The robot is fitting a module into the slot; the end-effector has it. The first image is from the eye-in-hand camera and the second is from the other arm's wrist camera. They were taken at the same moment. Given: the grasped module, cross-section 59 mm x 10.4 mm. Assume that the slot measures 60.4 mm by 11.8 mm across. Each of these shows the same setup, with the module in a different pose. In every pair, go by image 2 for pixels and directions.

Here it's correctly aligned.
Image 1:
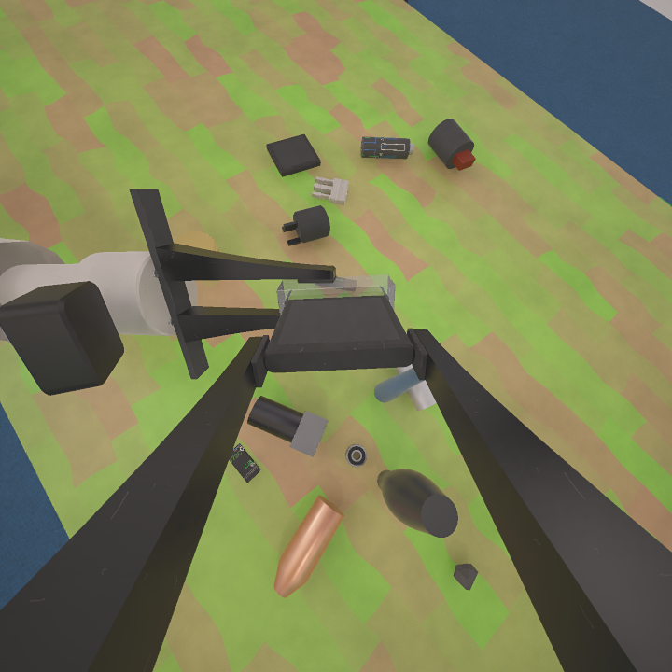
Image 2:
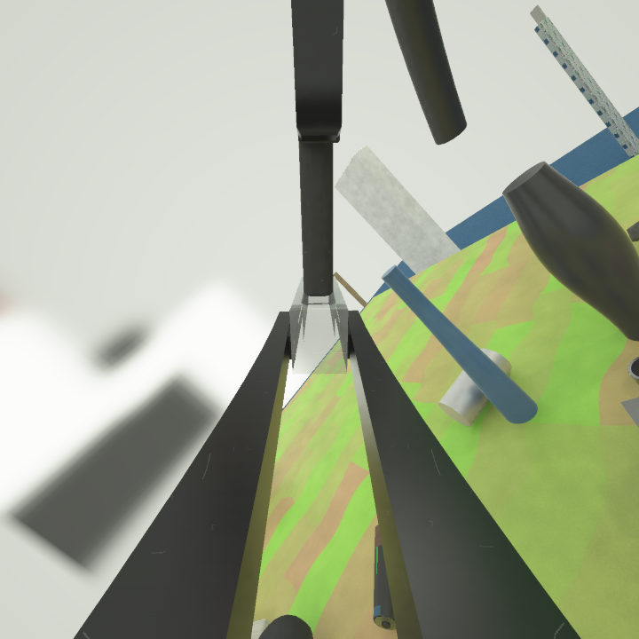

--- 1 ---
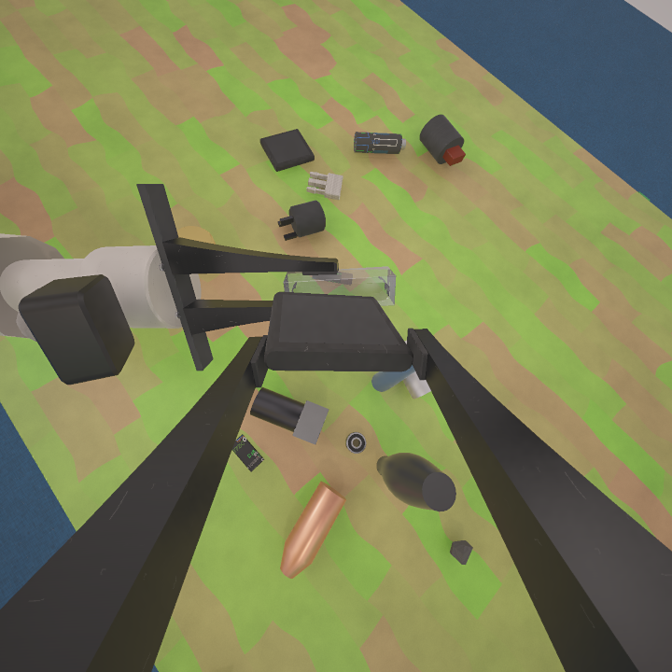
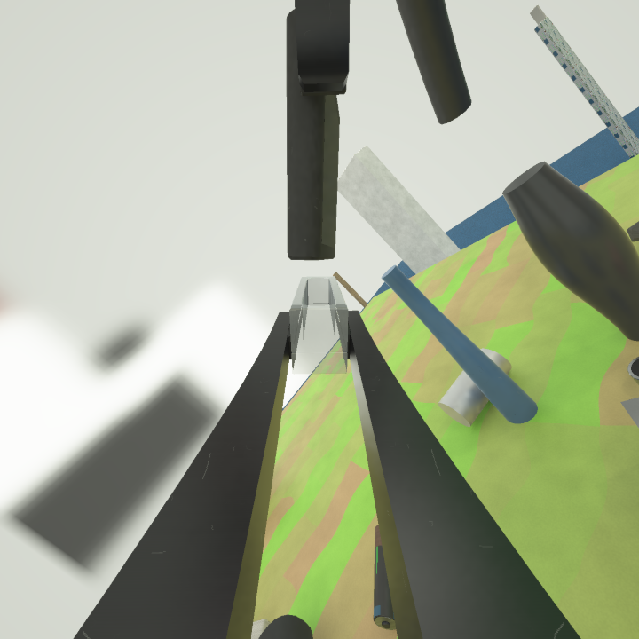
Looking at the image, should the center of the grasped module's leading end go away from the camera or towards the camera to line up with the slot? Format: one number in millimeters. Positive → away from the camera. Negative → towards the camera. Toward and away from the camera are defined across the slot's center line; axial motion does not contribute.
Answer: 8.9
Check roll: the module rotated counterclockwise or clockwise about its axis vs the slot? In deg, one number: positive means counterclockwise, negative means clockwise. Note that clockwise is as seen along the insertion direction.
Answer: -9
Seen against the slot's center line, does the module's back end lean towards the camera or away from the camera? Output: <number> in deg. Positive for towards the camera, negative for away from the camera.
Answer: -4

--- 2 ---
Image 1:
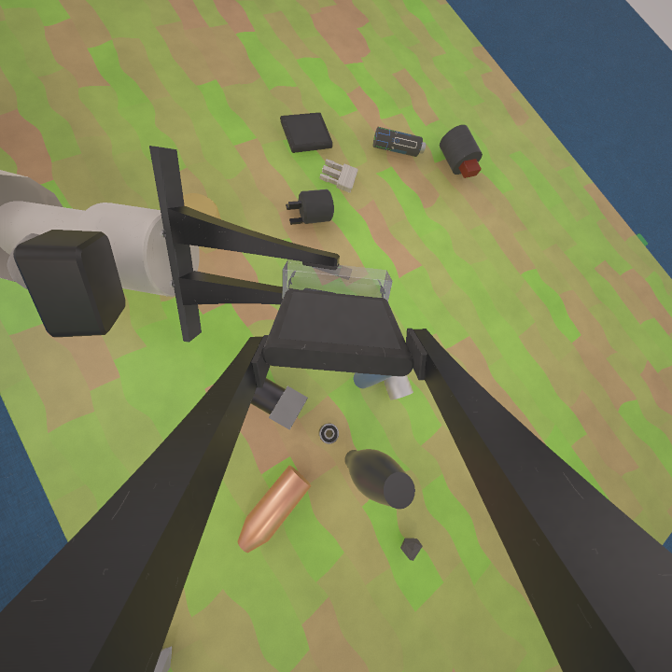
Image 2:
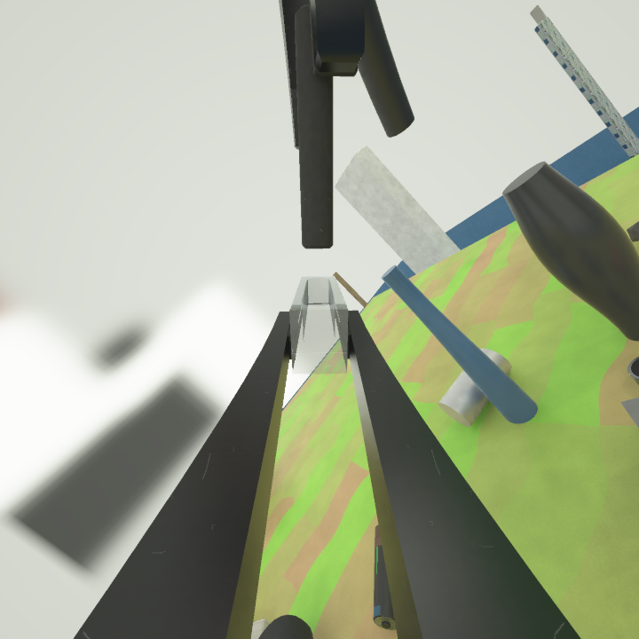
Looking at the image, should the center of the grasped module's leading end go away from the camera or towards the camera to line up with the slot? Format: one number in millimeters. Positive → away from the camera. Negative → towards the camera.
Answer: -0.1
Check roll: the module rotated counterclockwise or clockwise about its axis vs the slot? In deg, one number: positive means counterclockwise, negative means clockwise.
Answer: 0
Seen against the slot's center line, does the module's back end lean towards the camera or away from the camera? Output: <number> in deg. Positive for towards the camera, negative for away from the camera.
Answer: 0

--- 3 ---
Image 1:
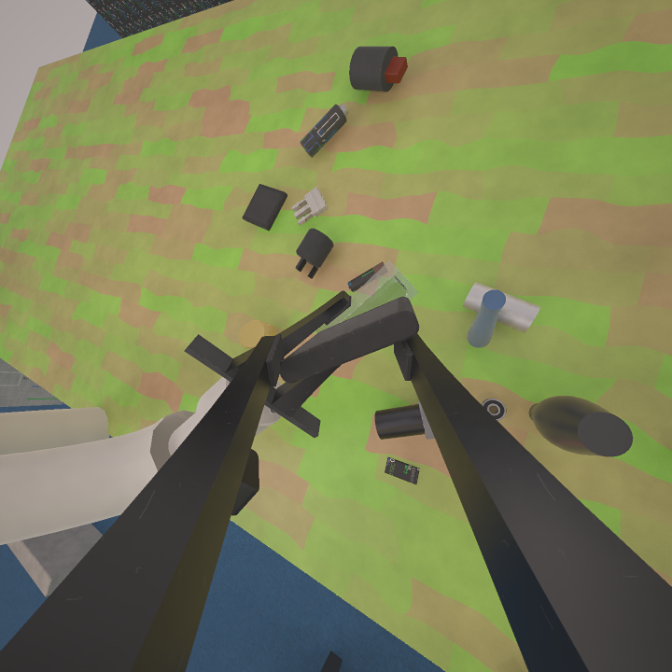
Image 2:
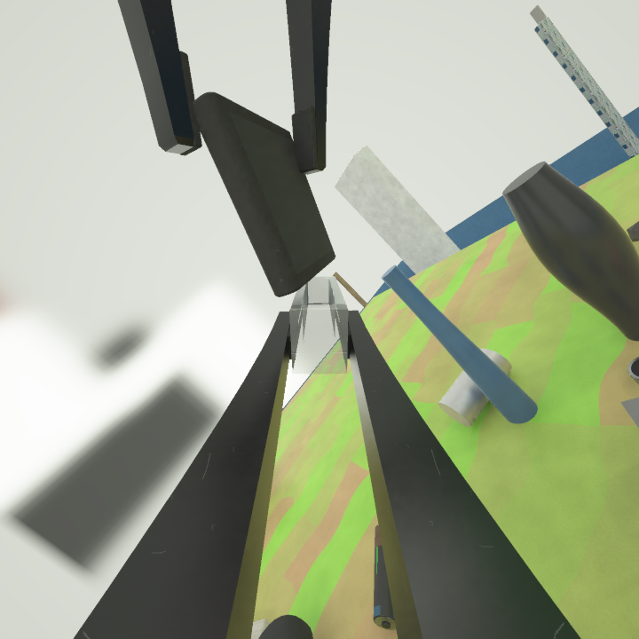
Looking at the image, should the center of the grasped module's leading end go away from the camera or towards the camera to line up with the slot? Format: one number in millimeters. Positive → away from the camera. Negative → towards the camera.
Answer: 0.7
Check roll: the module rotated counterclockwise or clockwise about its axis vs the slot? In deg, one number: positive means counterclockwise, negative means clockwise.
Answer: -18
